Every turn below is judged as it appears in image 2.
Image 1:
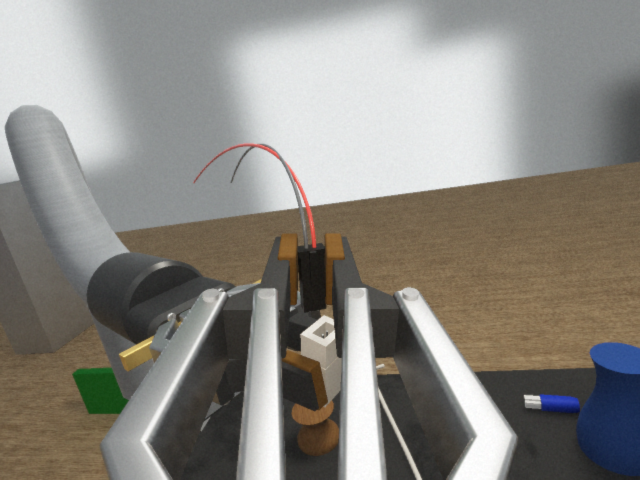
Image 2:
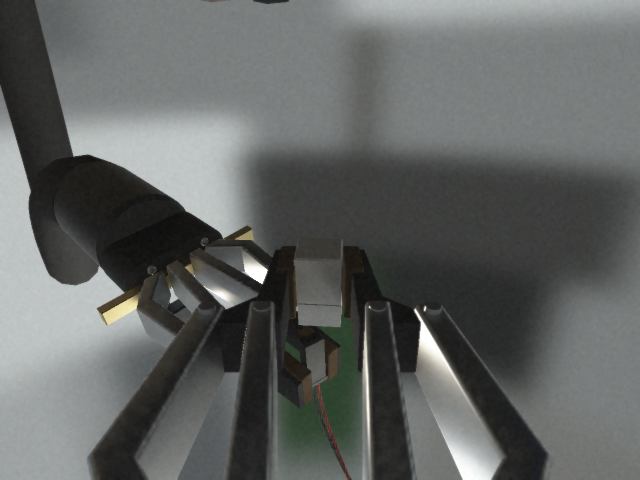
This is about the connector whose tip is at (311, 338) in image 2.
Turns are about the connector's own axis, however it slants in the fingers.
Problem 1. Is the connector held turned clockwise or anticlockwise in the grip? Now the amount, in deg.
14.5° clockwise
